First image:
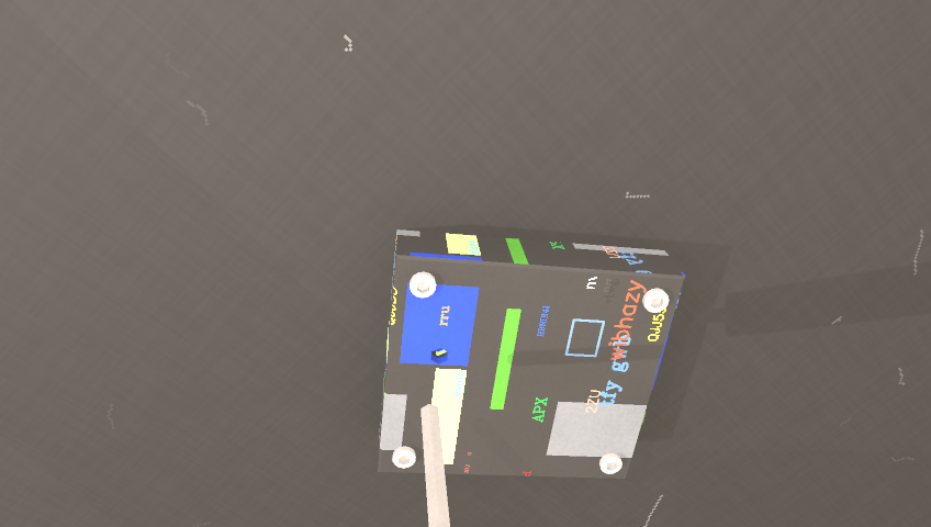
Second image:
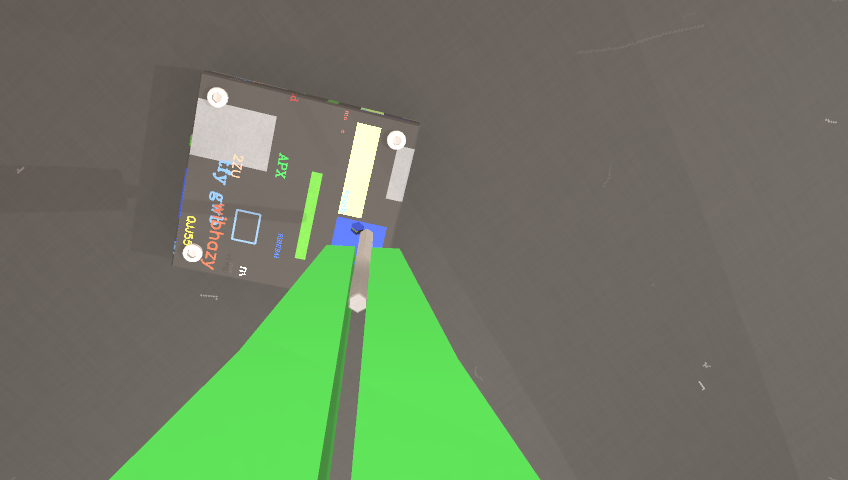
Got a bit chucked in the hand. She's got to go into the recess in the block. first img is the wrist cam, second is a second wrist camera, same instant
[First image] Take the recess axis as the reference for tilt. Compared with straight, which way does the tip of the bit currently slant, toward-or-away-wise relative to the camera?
Toward the camera

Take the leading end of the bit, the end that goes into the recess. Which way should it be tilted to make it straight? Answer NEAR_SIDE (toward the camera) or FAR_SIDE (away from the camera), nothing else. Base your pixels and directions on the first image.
FAR_SIDE

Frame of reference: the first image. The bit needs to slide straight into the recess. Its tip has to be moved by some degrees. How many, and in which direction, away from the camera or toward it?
2 degrees, away from the camera.

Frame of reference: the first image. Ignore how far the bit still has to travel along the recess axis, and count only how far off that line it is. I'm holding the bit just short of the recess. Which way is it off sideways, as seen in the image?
Left.

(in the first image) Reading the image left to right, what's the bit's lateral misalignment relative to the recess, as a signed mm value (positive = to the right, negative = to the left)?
-3 mm

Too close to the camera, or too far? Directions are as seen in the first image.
Too far.

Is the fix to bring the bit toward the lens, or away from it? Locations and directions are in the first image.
Toward the lens, 2 mm.

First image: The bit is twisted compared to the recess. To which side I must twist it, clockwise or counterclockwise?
Clockwise

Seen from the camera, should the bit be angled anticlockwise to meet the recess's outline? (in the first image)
No

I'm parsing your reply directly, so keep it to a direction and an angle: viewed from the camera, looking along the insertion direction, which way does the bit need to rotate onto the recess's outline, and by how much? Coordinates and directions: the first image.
clockwise 10°
